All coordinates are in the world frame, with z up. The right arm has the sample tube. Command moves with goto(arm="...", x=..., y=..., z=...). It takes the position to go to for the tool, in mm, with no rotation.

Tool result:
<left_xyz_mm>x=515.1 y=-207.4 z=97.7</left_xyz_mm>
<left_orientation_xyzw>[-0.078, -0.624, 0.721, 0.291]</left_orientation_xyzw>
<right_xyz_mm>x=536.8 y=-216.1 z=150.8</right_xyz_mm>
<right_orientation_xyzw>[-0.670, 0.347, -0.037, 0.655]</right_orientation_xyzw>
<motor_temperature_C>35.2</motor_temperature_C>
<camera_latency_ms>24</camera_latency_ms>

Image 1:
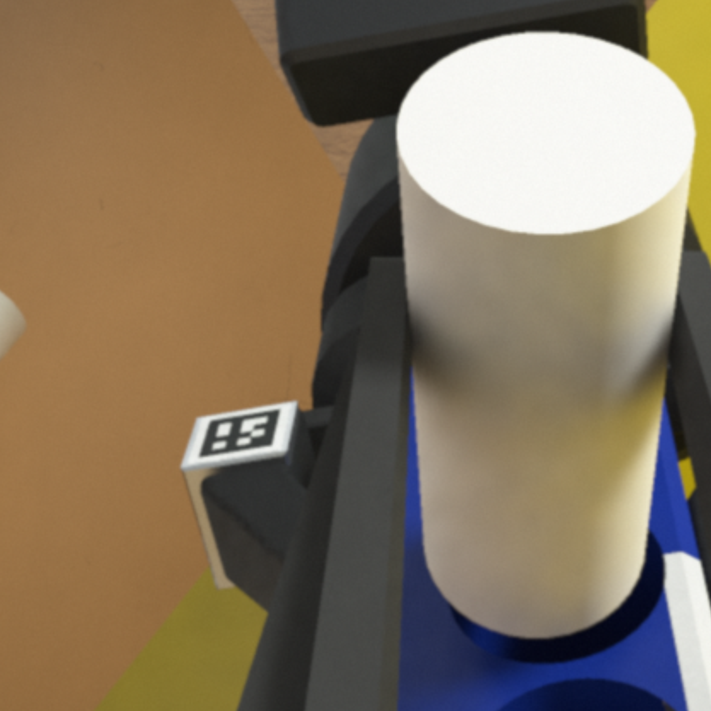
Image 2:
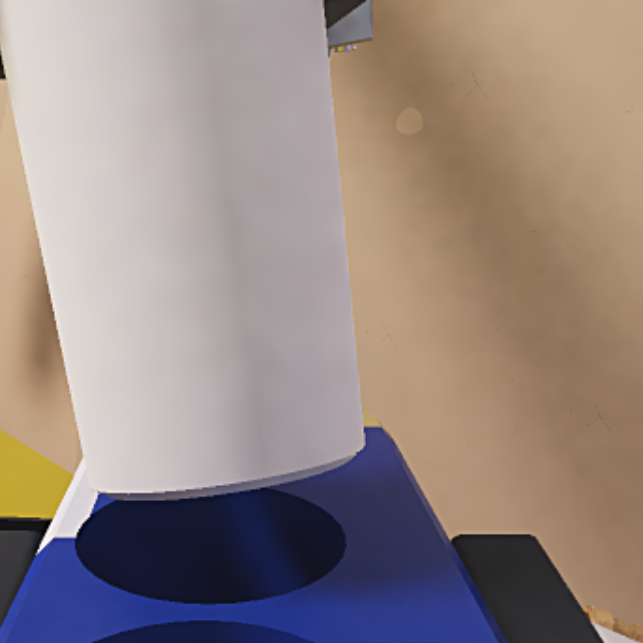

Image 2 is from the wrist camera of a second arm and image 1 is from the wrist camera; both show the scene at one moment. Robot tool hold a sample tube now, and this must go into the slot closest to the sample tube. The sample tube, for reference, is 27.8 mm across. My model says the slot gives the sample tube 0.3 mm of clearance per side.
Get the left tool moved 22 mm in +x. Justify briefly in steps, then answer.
Now at x=515.1 y=-207.4 z=97.7
Move by x=22.0 y=0.0 z=0.0
x: 515.1 + 22.0 = 537.1
y: -207.4 + 0.0 = -207.4
z: 97.7 + 0.0 = 97.7
Final answer: goto(arm="left", x=537.1, y=-207.4, z=97.7)
